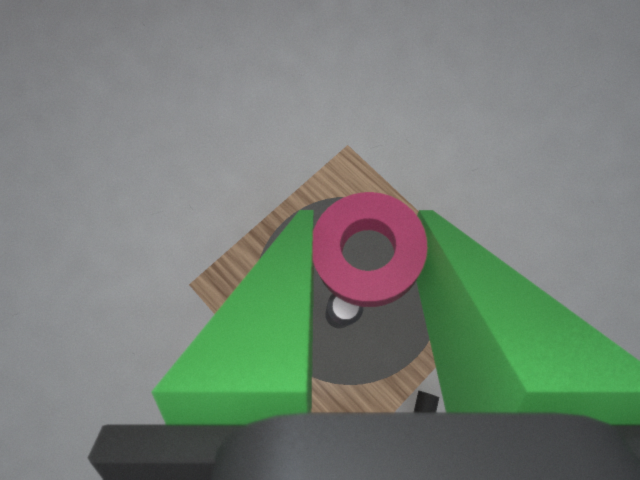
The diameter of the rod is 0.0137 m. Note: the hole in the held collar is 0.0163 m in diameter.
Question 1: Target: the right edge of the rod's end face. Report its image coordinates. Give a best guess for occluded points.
(358, 305)
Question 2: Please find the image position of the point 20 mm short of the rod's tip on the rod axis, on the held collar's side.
(349, 300)
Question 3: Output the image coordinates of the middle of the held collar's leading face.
(368, 254)
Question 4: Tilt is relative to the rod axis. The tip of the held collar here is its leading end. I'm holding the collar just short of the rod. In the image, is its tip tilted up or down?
Down
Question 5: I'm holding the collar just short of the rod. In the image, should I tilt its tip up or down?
Up
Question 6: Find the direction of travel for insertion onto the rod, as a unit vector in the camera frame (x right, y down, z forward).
[0.00, 0.25, 0.97]
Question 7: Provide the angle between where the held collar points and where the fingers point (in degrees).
56 deg
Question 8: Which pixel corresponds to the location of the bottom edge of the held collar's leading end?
(369, 307)
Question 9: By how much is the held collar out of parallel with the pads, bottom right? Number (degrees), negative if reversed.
7
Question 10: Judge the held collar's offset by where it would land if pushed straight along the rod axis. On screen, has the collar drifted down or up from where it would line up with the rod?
Up
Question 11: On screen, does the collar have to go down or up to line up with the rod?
Down
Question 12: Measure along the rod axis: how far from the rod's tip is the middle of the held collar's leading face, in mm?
Can't tell exactly from nearly end-on: roughly 19 to 34 mm. A look from the side would settle it.
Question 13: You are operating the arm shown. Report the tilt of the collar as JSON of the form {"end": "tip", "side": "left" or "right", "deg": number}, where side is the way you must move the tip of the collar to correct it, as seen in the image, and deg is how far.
{"end": "tip", "side": "left", "deg": 7}
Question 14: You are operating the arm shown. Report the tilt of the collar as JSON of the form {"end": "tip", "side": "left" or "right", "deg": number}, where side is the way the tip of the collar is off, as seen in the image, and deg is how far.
{"end": "tip", "side": "right", "deg": 7}
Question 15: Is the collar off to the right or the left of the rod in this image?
The right
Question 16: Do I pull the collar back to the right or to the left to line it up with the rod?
left
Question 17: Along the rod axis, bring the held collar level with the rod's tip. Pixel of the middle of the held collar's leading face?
(360, 268)
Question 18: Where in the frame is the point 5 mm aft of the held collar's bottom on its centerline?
(368, 249)
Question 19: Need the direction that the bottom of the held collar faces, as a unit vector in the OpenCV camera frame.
[0.12, 0.34, 0.93]
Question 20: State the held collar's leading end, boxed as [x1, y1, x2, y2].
[315, 205, 422, 306]
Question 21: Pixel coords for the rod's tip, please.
(345, 305)
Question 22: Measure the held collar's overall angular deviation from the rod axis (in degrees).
9 deg
